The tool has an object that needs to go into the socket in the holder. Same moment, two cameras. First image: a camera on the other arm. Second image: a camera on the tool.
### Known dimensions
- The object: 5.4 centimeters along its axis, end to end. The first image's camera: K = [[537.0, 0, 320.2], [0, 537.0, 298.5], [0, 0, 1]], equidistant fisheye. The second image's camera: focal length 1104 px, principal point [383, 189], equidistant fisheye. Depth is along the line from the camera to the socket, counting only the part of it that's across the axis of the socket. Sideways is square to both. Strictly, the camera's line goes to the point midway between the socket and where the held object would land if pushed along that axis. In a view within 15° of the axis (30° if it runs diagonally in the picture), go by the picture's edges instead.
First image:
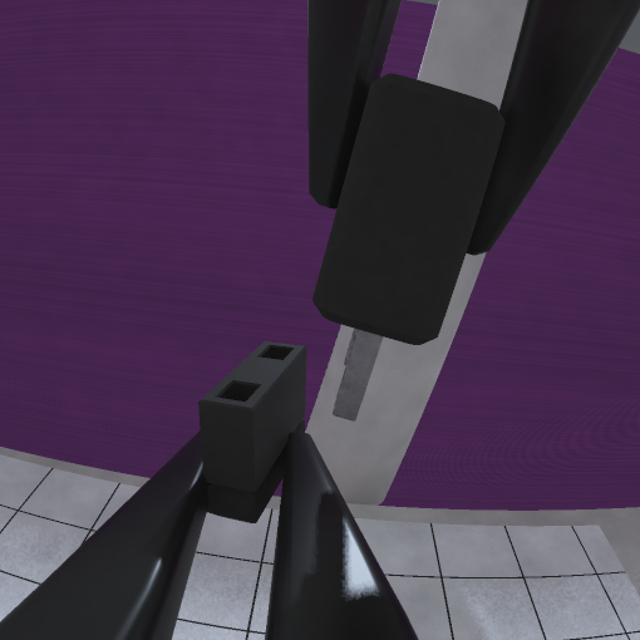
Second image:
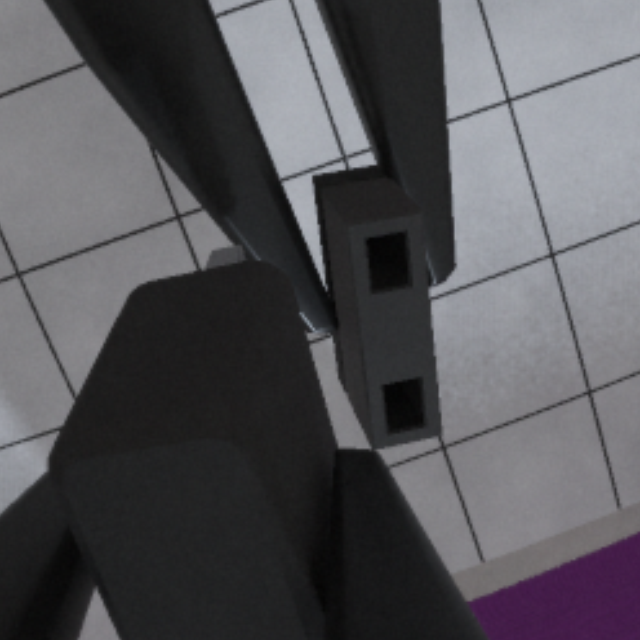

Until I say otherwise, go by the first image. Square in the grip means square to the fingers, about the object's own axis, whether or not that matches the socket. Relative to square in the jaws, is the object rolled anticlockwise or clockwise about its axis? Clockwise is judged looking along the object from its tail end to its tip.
Anticlockwise

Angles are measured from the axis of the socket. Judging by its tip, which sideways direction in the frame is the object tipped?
Left

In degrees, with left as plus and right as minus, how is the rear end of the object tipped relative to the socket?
-13°

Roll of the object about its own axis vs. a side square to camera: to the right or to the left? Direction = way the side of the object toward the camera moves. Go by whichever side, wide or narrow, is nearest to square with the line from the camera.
Right

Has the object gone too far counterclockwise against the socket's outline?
Yes

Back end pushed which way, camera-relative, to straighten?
Away from the camera.

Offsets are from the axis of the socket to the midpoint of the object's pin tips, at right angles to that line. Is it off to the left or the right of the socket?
right

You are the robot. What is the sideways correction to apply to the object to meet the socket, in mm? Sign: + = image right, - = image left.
-17.8 mm

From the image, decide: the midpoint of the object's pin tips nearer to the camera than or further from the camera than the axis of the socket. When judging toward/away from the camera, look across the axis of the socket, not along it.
Nearer
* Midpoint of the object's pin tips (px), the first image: [349, 384]
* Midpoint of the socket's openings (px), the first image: [259, 369]
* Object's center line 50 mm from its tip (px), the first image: [428, 121]
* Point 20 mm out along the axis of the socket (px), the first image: [259, 273]
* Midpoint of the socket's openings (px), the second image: [396, 336]
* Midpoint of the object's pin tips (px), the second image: [255, 342]
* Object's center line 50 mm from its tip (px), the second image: [205, 572]
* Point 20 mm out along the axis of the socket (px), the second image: [437, 400]
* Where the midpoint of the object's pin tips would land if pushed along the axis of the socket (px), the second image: [254, 340]
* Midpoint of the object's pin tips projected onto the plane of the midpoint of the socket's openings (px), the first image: [349, 388]
